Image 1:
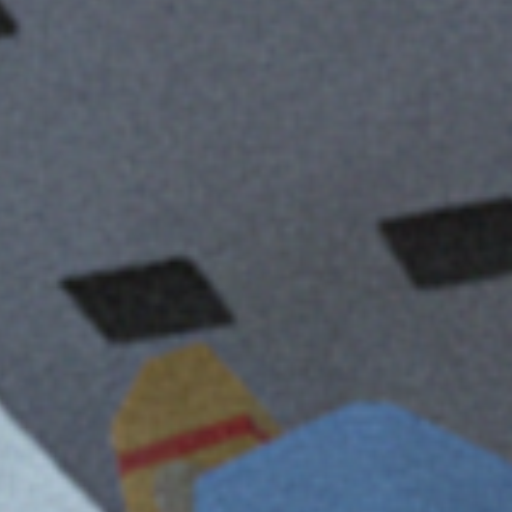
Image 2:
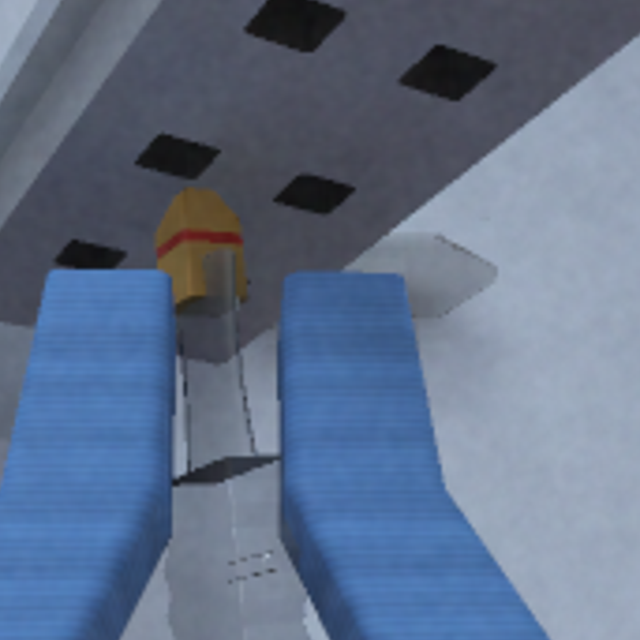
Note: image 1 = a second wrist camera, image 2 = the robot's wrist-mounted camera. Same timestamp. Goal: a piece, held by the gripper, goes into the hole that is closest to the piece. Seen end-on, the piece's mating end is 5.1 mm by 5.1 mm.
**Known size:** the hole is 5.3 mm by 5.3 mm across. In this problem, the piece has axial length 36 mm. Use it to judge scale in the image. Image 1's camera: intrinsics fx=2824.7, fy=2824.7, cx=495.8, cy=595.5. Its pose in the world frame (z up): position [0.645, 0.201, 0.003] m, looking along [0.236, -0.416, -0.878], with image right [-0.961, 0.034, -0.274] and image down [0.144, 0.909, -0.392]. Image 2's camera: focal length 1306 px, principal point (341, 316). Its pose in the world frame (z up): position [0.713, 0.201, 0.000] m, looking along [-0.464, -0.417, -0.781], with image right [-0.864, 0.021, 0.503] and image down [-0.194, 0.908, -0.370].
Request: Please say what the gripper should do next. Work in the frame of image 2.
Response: Swing the piece's back end 7 degrees to the left and 9 degrees nearer to the camera, pivoting on its tip. Shift the piece 1.3 mm to the left and 0.5 mm nearer to the camera. Then guide it straight in.

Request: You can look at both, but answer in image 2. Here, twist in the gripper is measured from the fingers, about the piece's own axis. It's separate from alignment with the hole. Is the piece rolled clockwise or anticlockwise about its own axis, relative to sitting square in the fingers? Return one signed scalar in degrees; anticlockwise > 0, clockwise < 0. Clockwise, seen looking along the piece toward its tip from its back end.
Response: -27

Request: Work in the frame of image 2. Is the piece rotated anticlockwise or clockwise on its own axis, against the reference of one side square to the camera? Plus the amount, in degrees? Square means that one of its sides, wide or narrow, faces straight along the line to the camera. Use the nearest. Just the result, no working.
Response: Clockwise, 28 degrees
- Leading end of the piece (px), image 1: (184, 364)
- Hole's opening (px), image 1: (148, 301)
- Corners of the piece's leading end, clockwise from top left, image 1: (141, 361), (204, 340), (226, 366), (164, 386)
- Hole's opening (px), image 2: (177, 157)
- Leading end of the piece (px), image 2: (193, 194)
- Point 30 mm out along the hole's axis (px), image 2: (163, 541)
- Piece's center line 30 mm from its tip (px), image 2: (233, 593)
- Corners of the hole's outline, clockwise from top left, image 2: (159, 132), (223, 150), (194, 181), (132, 164)
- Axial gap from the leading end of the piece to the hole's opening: 2.9 mm
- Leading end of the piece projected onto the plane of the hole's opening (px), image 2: (194, 161)
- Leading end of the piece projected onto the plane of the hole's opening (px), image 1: (185, 294)

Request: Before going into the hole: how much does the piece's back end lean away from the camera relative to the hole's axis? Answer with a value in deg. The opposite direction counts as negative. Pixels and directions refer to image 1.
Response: 1
